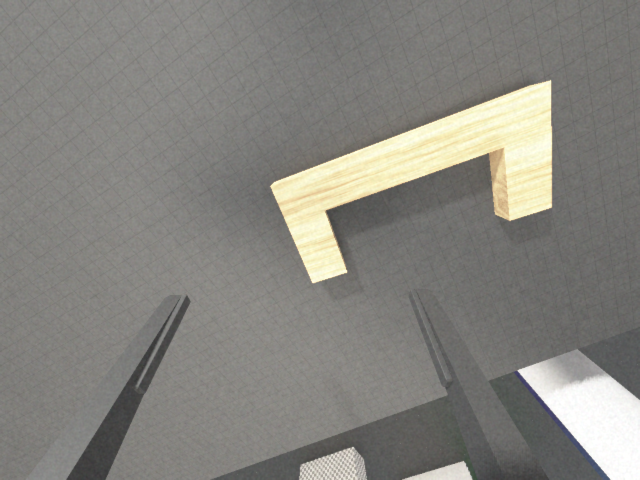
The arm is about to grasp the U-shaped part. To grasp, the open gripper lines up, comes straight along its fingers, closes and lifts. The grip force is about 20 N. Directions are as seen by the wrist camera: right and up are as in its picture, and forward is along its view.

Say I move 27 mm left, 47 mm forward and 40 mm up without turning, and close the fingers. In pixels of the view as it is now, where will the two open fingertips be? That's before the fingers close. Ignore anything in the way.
(185, 216) and (339, 213)

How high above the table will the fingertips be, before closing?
6 mm

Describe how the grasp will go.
It's held firmly, and lifts cleanly.

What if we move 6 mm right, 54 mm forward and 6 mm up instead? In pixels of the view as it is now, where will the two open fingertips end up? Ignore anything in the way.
(241, 270) and (388, 266)

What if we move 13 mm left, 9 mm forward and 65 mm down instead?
(171, 430) and (374, 425)
